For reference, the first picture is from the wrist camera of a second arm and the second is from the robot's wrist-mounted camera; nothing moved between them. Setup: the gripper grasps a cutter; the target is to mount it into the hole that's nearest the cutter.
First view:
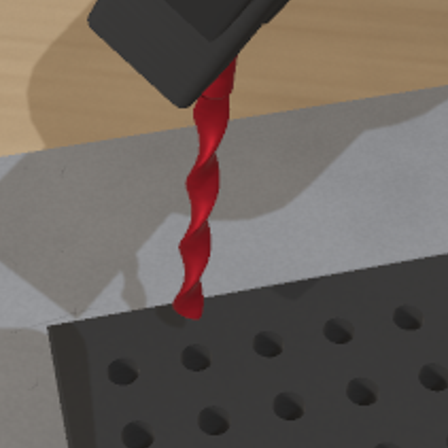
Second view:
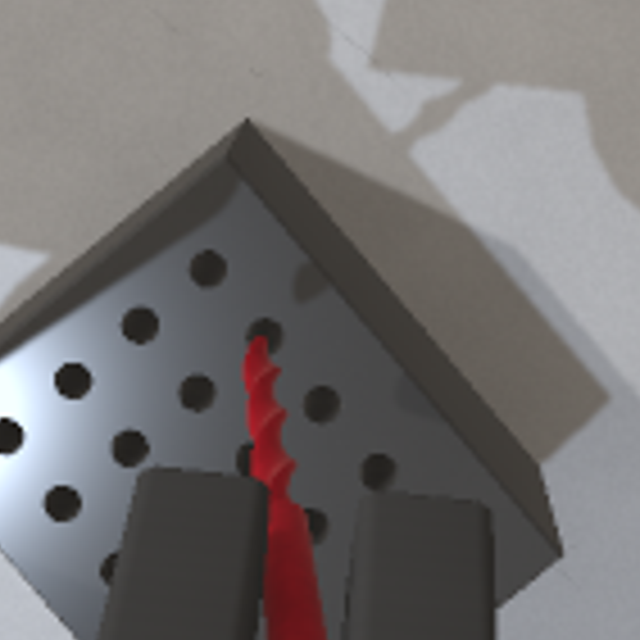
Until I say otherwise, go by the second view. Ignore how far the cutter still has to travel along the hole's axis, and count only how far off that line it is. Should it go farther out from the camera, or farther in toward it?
Farther out from the camera, 1.5 mm.

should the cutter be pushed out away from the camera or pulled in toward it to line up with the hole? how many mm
pushed out away from the camera, 1.5 mm

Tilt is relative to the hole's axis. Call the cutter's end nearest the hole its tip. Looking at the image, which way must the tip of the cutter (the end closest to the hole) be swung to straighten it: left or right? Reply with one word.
right
